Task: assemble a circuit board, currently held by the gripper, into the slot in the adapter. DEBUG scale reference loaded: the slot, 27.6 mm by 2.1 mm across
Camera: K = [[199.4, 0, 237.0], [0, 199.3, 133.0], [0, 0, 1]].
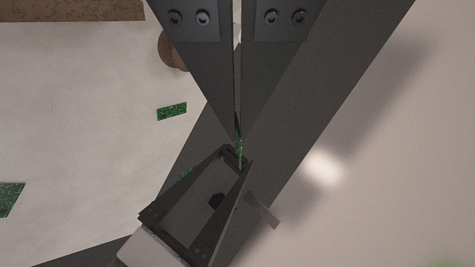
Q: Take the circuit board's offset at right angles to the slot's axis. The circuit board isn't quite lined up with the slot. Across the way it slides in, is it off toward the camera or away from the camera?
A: toward

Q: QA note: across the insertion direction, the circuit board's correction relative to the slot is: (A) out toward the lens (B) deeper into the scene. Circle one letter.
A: B

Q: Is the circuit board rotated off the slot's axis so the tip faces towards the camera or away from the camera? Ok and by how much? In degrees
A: 0°

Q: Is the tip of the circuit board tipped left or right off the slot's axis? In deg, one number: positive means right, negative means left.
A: 0

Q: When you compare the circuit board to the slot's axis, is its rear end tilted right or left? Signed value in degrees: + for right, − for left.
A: 0

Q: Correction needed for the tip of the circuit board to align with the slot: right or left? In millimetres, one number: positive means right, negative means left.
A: -3

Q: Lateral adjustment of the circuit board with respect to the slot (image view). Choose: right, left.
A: Left

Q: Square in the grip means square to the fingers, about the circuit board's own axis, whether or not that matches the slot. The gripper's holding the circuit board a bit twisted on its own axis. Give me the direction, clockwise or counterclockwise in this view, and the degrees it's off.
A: Counterclockwise, 10°

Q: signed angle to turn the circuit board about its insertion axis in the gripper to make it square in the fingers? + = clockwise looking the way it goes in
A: +10°

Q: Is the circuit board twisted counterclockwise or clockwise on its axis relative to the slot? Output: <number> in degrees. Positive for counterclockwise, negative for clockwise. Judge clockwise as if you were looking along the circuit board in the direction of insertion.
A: -36

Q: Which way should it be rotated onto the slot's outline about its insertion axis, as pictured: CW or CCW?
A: CCW
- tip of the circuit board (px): (237, 157)
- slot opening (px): (234, 155)
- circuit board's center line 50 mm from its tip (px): (237, 134)
